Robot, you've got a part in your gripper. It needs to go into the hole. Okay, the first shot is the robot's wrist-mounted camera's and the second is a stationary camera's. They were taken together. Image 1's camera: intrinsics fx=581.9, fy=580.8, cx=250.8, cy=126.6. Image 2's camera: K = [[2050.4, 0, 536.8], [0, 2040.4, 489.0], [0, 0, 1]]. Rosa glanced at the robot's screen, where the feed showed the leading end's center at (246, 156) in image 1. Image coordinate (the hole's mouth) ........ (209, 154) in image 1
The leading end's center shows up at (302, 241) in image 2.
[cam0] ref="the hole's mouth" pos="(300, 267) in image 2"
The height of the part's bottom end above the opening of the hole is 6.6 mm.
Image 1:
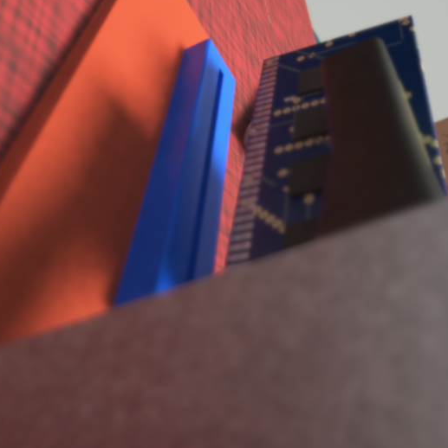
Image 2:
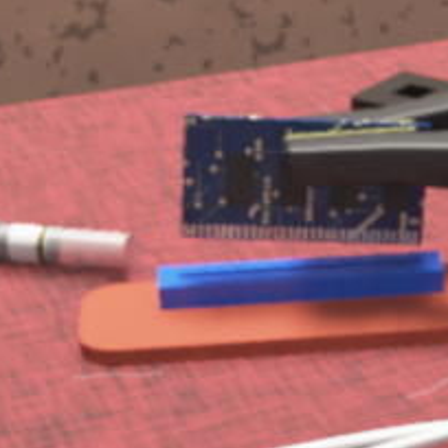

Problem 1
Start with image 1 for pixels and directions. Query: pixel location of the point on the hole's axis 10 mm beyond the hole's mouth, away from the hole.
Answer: (256, 136)
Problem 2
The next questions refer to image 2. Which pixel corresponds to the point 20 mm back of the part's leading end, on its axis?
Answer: (306, 170)
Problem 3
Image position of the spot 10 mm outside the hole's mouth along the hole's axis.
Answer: (298, 234)
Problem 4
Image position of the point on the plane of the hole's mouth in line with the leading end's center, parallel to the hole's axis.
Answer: (304, 263)
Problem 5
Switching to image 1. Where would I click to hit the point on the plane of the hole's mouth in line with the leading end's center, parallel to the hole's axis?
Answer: (215, 168)
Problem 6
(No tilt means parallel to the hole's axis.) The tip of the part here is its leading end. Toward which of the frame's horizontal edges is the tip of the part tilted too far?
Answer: Toward the top edge
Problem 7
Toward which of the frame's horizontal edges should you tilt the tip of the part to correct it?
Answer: Toward the bottom edge
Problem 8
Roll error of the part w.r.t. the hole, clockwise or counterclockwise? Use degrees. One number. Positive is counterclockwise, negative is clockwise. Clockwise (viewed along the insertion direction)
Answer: 2
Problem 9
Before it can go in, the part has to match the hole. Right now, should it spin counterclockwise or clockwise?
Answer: clockwise
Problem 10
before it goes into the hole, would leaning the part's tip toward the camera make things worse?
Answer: no
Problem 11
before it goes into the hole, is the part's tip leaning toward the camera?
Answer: no
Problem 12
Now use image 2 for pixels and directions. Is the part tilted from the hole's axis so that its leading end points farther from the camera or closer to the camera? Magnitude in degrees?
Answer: 4° closer
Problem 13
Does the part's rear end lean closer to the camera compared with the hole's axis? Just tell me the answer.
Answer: no
